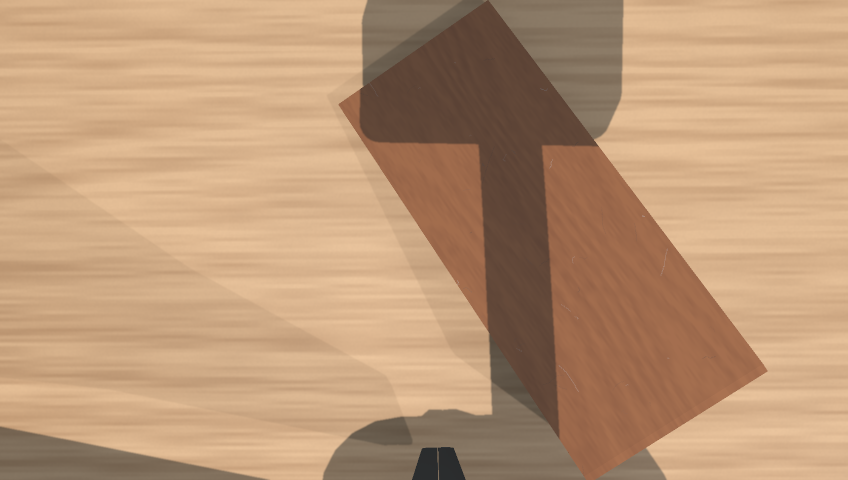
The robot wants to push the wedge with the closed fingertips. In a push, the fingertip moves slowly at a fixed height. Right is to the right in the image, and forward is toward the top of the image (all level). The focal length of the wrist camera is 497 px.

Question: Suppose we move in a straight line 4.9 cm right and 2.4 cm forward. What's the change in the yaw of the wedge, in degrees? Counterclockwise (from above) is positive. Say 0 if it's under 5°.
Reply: 28

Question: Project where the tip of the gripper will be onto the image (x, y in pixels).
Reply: [635, 373]

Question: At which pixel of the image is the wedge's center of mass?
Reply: [561, 272]
